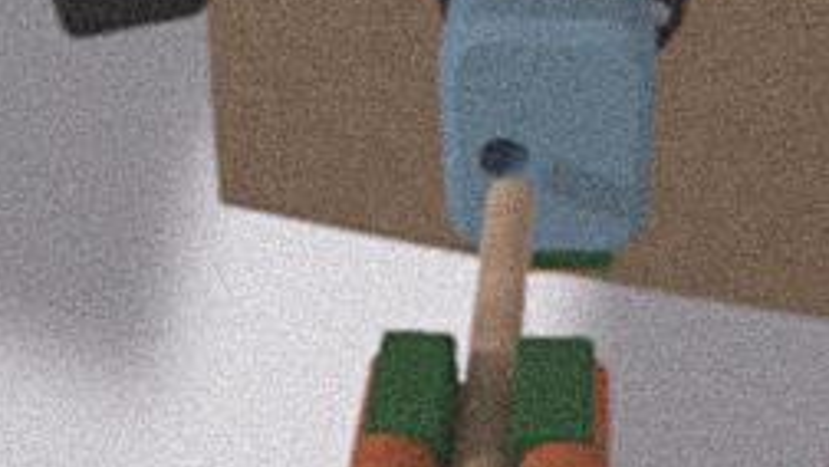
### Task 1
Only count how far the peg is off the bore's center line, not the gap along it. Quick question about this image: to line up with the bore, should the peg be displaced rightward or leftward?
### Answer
It should be displaced leftward.
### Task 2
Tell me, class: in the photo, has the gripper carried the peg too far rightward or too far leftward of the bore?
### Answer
It has carried it too far rightward.
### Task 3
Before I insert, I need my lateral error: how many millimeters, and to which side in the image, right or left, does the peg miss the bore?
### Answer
2 mm, right
